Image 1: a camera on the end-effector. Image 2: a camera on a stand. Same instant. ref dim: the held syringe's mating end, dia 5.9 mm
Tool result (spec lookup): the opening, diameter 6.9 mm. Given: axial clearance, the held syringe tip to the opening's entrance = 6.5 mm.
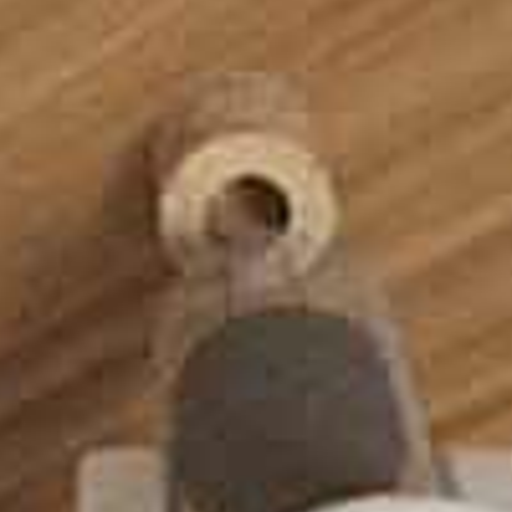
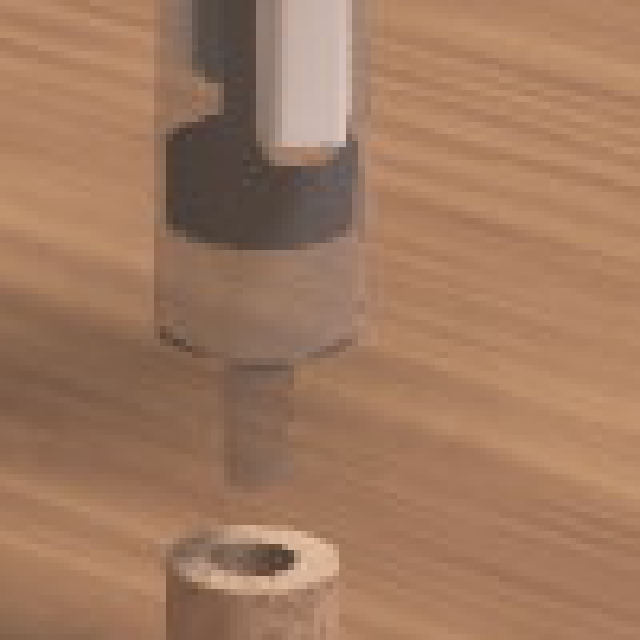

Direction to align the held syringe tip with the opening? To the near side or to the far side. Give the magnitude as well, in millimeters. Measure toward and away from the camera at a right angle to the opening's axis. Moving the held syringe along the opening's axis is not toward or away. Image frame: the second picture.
0.0 mm

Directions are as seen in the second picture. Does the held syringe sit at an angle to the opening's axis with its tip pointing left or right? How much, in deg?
0°

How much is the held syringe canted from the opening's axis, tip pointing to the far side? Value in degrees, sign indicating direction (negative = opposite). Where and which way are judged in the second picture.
0

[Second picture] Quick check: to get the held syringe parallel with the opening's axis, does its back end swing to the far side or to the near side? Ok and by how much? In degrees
0°

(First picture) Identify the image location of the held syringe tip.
(254, 253)

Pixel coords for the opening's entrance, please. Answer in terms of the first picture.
(247, 216)

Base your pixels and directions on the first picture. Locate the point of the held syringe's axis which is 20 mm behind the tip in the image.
(280, 389)

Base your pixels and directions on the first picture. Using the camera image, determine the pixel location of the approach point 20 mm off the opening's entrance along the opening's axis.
(271, 341)

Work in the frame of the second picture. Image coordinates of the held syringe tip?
(254, 481)

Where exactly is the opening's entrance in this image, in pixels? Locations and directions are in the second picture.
(253, 558)

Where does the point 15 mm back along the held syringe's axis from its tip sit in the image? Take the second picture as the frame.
(258, 300)

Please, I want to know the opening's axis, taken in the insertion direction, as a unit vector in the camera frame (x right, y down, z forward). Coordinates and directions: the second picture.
[0.01, 0.94, 0.33]

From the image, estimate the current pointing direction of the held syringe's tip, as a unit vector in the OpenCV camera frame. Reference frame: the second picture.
[0.01, 0.94, 0.33]

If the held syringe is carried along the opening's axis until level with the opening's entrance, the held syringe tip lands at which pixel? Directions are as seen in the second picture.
(253, 558)

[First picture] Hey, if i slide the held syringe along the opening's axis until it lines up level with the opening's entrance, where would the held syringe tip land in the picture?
(247, 216)
